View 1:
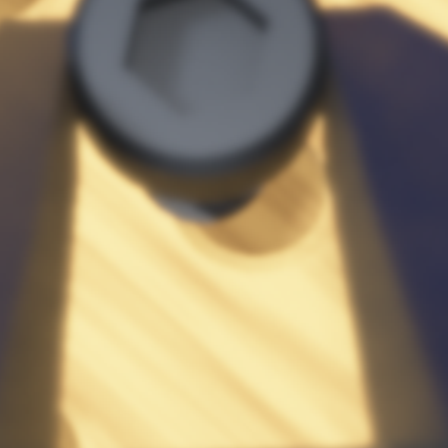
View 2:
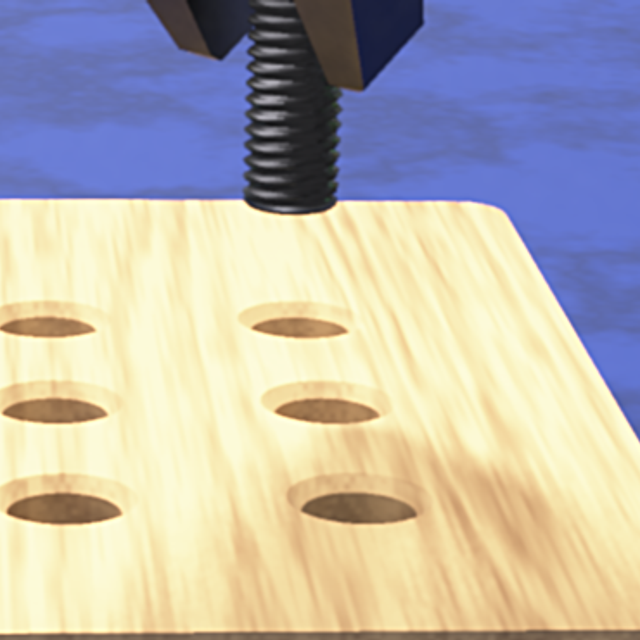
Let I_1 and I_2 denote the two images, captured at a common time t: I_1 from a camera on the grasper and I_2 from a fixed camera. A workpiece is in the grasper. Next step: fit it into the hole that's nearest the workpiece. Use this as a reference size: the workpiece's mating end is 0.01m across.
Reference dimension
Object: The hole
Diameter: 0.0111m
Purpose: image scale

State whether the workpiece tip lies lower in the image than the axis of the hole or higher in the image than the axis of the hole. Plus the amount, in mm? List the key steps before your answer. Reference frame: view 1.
Lower end at (201, 157), hole at (255, 182)
Gap along the axis ≈ 20.9 mm
Pushed straight in, it lands at (204, 215)
Its miss has a component of 32.7 px down in the image
Scale that way ≈ 12.76 px/mm
Offset = 32.7 / 12.76 = 2.6 mm
=> 2.6 mm lower
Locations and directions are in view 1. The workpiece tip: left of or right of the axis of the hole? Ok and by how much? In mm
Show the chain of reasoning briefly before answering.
Lower end at (201, 157), hole at (255, 182)
Gap along the axis ≈ 20.9 mm
Pushed straight in, it lands at (204, 215)
Its miss has a component of 51.8 px left
Scale that way ≈ 13.03 px/mm
Offset = 51.8 / 13.03 = 4.0 mm
=> 4.0 mm left
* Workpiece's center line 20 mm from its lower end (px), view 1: (198, 87)
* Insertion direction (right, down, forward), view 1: [0.04, 0.31, 0.95]
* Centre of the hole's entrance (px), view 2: (327, 401)
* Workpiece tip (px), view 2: (289, 203)
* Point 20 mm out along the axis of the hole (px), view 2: (335, 215)
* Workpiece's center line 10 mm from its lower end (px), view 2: (293, 107)
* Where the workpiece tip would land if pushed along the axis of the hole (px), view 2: (282, 397)
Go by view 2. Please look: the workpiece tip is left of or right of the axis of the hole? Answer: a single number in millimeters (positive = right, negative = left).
-4.7
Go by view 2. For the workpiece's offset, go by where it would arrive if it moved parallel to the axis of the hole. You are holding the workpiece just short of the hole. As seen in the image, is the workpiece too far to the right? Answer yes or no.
No
